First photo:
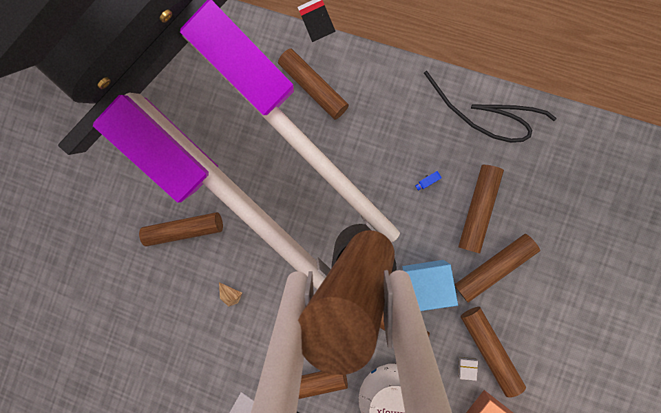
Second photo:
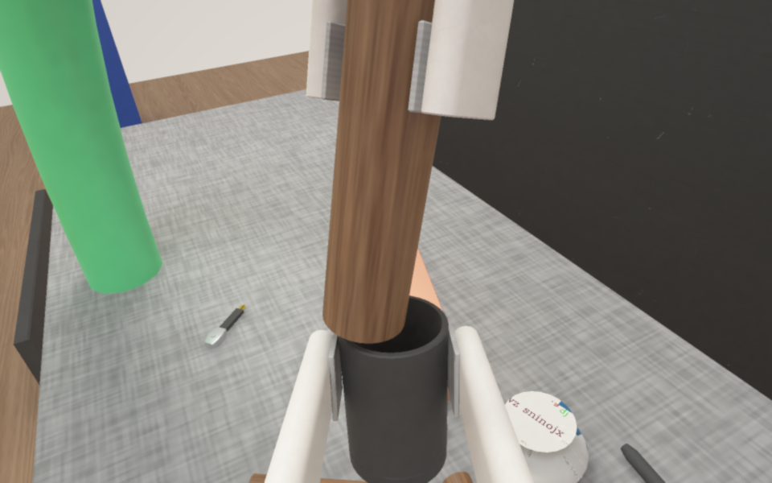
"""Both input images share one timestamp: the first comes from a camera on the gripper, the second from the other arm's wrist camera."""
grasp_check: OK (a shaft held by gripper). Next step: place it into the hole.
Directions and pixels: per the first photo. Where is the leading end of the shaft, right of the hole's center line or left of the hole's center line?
right

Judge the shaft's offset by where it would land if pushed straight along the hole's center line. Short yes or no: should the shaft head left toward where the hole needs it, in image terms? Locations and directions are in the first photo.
Yes

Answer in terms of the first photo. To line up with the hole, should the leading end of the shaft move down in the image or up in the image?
down

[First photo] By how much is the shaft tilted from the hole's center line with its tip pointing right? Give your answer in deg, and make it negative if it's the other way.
9

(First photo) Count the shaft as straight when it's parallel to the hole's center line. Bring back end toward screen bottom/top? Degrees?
Toward screen top, 4°

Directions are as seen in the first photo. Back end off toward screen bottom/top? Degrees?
Toward screen bottom, 4°
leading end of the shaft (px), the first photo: (370, 253)
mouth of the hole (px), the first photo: (363, 268)
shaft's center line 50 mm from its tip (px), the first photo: (353, 294)
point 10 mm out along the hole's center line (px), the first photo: (364, 274)
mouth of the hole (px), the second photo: (392, 322)
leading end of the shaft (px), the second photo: (363, 315)
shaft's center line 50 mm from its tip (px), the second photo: (389, 116)
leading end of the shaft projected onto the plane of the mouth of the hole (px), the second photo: (364, 331)
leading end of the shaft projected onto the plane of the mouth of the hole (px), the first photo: (369, 251)
